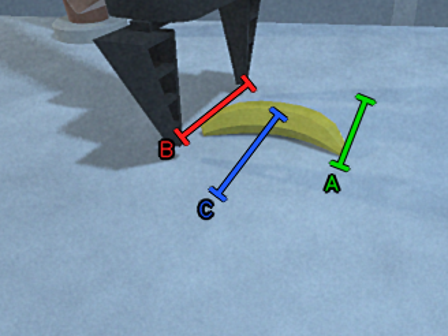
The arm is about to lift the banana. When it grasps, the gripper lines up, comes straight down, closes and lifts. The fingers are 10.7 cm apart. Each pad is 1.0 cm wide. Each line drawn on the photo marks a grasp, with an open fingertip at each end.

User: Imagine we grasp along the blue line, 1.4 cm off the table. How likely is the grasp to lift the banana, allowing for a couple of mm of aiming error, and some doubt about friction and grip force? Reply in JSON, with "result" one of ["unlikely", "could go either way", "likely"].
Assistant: {"result": "unlikely"}
